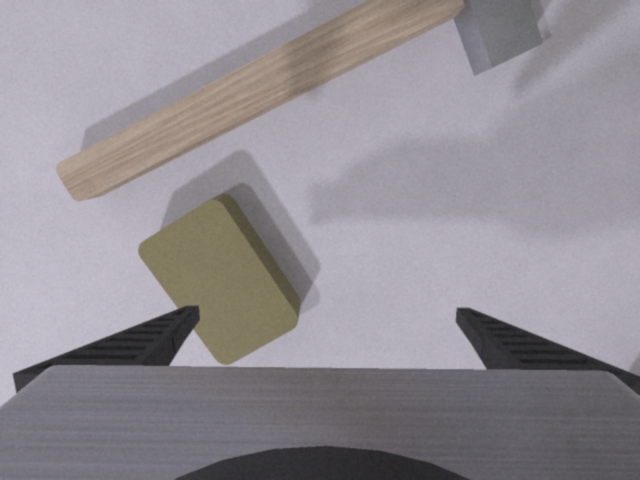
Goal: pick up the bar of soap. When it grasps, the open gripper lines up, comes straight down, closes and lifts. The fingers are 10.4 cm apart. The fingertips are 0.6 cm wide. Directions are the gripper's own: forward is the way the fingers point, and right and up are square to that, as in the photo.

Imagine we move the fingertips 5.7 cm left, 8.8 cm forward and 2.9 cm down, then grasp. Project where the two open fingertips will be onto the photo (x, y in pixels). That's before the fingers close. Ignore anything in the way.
(155, 297) and (318, 298)

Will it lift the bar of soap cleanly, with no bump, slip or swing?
Yes

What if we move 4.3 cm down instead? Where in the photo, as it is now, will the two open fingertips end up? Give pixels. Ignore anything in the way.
(206, 404) and (447, 407)

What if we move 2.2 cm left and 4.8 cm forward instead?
(186, 274) and (385, 276)
